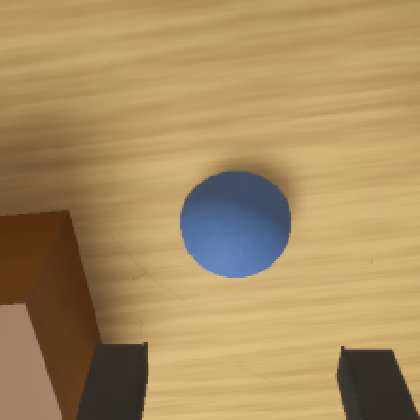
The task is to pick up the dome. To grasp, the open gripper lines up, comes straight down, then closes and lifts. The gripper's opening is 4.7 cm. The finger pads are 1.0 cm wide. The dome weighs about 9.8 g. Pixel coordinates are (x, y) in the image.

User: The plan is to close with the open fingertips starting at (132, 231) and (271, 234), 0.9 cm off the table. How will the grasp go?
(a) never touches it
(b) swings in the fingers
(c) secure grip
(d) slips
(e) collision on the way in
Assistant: e
